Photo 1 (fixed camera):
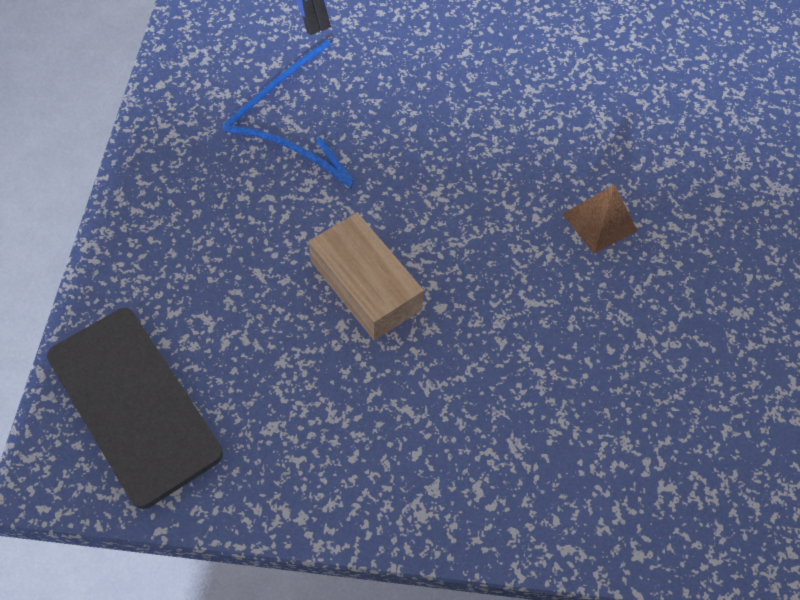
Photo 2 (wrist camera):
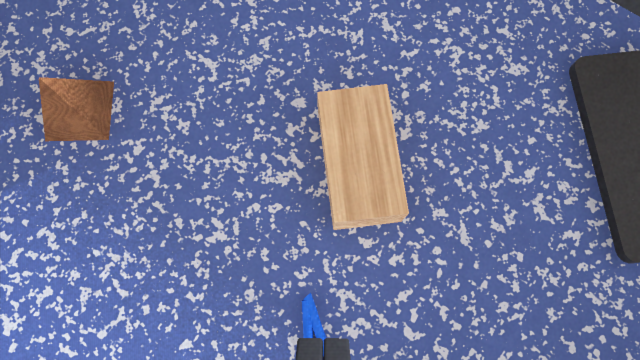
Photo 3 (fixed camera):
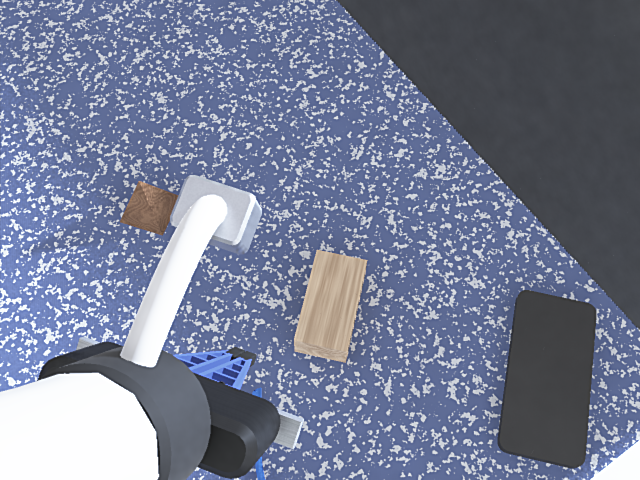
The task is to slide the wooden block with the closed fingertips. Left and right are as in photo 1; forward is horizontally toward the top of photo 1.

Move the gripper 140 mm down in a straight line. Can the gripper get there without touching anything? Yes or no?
Yes
